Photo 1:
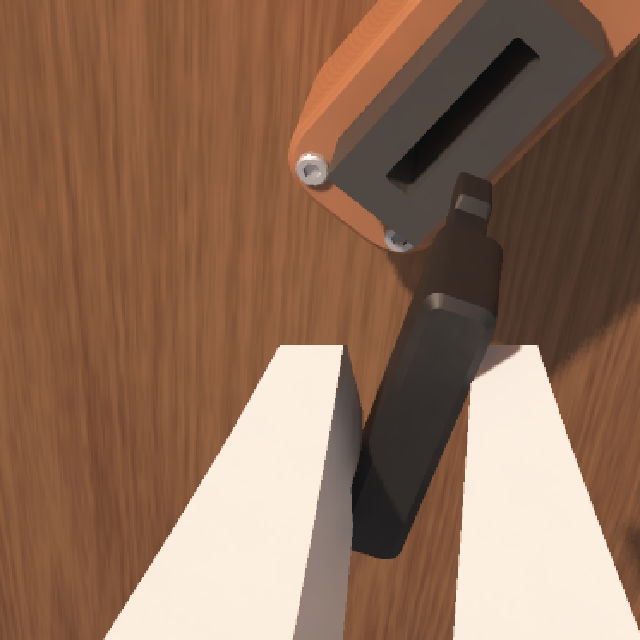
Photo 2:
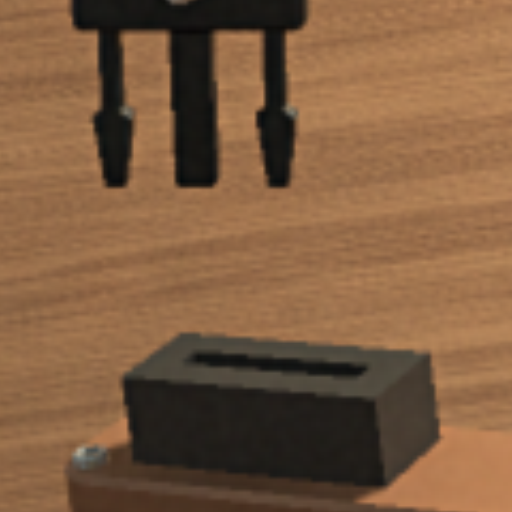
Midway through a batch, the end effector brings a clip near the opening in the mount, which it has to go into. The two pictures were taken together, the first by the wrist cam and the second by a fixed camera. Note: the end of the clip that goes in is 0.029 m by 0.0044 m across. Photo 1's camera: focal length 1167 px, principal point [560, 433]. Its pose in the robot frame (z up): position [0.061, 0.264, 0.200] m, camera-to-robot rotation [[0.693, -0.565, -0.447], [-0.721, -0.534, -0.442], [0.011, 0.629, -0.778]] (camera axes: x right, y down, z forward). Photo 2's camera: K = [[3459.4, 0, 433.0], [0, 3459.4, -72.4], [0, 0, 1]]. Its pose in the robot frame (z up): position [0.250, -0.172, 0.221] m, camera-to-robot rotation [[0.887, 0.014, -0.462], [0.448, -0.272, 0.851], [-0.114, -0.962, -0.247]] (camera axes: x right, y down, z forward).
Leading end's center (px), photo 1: [443, 266]
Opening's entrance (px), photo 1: [460, 119]
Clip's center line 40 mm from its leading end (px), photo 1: [409, 439]
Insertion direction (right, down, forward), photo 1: [-0.01, -0.63, 0.78]
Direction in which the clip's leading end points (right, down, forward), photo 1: [0.00, -0.55, 0.83]
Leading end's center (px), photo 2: [198, 183]
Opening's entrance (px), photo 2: [274, 364]
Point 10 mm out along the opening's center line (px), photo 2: [266, 299]
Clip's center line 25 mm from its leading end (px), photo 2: [190, 11]
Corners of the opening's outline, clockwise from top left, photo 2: [178, 363], [195, 350], [372, 365], [356, 378]
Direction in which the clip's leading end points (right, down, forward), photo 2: [0.03, 0.98, 0.21]
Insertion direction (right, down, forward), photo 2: [0.11, 0.96, 0.25]
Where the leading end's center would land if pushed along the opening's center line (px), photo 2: [224, 372]
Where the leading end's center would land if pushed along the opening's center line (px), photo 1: [456, 166]
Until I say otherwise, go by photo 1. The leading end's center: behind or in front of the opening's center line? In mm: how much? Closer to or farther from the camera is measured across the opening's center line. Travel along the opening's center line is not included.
Behind, 7.3 mm
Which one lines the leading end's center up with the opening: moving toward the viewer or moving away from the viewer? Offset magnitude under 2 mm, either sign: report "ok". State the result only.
Toward
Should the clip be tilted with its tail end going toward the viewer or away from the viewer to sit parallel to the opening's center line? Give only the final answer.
Away
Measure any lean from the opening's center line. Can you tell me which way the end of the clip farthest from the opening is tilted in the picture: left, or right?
Left
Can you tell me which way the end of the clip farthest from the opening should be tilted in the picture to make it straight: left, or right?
Right
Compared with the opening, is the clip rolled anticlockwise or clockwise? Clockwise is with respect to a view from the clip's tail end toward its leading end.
Anticlockwise
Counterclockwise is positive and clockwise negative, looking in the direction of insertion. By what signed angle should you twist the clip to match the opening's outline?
-22°
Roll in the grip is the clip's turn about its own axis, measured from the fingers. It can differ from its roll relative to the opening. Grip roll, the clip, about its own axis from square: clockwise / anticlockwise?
Clockwise
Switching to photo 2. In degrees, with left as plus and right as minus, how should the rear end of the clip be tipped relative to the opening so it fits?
+5°
